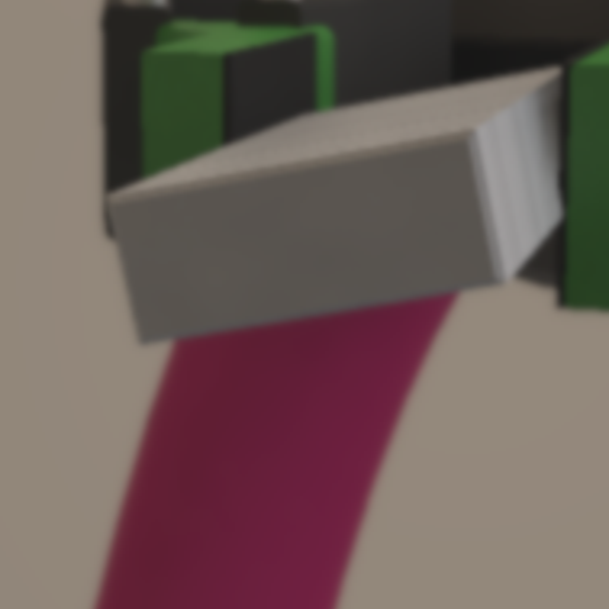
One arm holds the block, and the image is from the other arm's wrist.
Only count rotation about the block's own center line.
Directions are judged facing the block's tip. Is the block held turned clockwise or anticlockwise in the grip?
anticlockwise

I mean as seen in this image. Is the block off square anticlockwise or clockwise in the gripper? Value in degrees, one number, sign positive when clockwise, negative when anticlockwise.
-12

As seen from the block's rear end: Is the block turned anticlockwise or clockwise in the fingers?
clockwise
